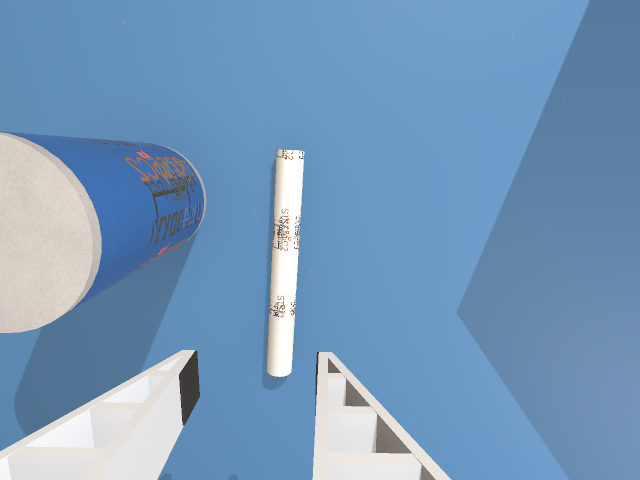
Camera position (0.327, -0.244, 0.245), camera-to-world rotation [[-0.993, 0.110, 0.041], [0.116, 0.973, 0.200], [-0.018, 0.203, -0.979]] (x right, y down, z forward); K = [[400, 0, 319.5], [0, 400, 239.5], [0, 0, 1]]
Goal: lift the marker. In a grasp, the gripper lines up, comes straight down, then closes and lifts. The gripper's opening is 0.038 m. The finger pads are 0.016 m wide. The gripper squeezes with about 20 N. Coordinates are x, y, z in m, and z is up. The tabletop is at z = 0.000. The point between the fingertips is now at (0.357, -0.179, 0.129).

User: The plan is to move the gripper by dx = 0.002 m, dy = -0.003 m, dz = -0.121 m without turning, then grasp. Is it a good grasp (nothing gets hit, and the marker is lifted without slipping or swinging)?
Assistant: Yes.

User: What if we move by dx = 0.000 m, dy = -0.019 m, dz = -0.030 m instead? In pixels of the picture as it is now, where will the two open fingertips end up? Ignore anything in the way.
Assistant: (214, 286) and (312, 288)

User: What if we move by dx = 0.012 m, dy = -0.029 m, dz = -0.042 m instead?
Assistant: (189, 257) and (281, 258)
